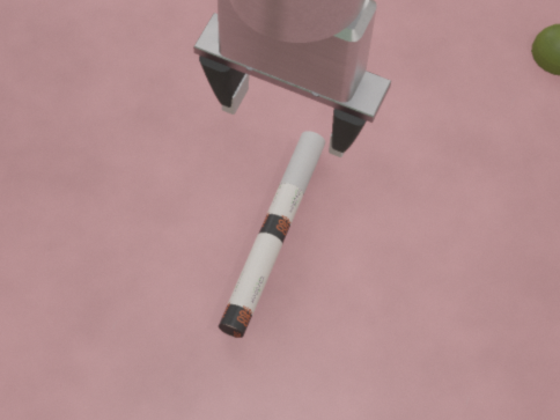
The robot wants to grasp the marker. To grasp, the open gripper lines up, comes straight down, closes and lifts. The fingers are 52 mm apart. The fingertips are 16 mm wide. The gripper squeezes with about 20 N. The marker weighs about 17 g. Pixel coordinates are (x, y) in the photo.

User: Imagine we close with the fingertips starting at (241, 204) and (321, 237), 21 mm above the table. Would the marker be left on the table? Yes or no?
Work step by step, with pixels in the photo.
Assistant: Way in: clear.
Between the pads: nothing. They close 5 mm short of it.
Answer: Yes
